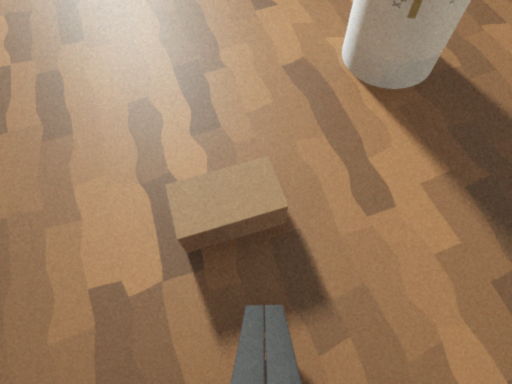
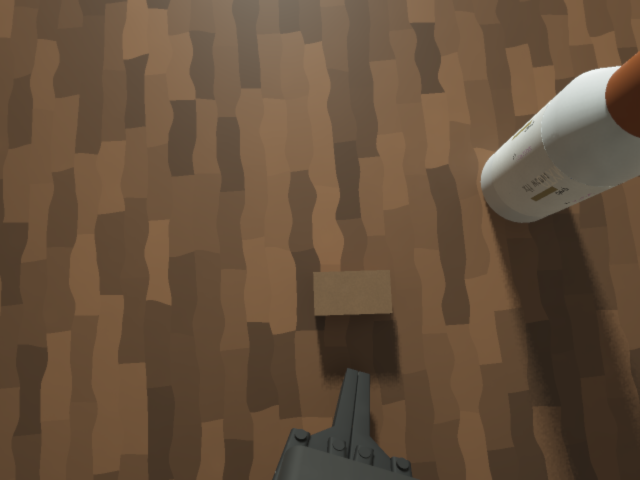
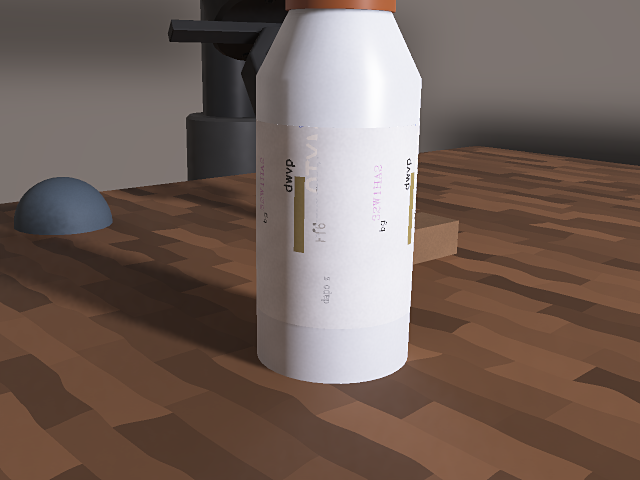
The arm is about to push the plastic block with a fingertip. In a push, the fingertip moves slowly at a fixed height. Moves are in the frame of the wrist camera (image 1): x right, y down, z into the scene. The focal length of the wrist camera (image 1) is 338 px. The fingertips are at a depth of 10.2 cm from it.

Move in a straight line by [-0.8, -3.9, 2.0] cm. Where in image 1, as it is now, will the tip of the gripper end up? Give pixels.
[242, 197]

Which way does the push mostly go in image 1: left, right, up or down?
up

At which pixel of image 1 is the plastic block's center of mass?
[227, 204]

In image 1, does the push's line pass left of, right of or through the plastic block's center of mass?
Right of it

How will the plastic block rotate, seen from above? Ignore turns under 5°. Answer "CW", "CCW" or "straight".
CCW

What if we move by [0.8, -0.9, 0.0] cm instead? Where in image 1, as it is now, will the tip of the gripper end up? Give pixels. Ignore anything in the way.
[290, 297]
